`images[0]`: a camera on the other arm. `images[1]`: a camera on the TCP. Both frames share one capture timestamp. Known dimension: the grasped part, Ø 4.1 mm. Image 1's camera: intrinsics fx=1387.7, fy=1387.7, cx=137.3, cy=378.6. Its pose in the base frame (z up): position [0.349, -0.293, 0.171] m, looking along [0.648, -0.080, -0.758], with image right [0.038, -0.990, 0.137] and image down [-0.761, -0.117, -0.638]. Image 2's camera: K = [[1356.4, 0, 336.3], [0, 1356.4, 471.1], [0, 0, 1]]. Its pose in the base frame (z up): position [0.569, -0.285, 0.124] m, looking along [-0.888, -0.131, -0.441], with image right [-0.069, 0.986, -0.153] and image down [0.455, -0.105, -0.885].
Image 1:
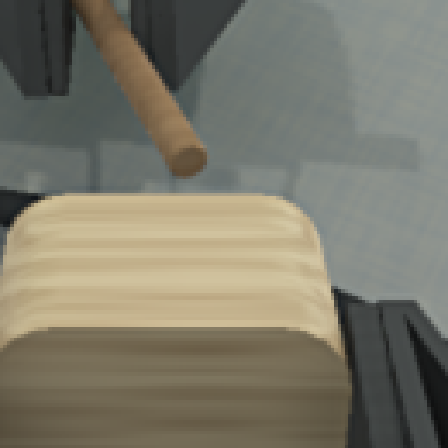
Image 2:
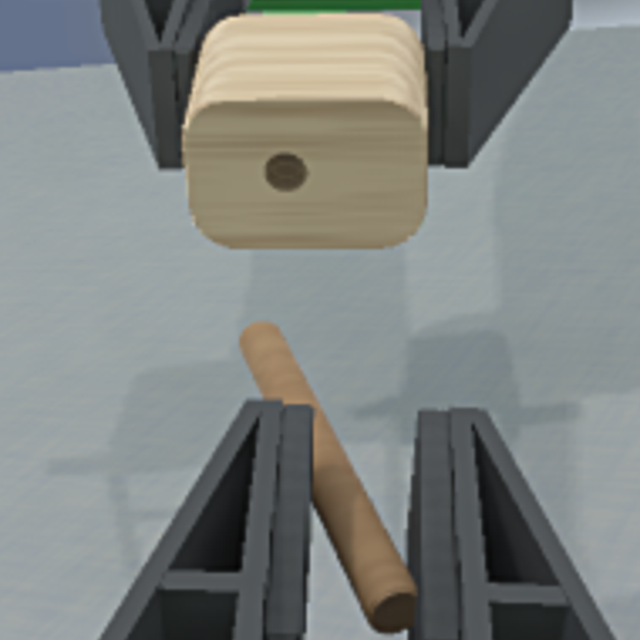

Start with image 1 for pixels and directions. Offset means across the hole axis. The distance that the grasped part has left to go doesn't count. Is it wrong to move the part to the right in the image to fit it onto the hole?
Yes

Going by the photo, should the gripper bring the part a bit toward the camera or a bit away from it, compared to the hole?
A bit toward the camera, 2 mm.

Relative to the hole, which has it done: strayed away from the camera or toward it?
away

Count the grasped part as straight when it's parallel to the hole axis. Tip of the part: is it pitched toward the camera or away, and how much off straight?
Away, 9.3°

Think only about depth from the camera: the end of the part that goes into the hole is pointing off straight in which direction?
Away from the camera

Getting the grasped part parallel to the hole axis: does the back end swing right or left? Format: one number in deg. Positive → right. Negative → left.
17.0

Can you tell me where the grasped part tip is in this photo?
(189, 162)

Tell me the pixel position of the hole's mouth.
(188, 286)

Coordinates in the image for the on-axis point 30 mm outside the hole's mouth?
(179, 133)

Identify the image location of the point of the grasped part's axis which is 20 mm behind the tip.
(129, 65)

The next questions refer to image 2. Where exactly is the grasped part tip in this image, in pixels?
(260, 339)

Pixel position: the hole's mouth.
(285, 172)

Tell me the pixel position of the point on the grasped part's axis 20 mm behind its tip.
(318, 455)

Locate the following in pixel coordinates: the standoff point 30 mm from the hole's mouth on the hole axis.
(267, 345)

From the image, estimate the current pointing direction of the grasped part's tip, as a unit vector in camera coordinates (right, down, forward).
[-0.27, -0.54, 0.80]

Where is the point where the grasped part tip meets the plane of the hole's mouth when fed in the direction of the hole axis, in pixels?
(277, 186)

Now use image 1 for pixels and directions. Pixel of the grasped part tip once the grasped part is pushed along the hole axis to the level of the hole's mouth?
(199, 303)

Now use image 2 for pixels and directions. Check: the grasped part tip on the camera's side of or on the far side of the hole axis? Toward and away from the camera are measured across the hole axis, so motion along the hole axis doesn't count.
far side
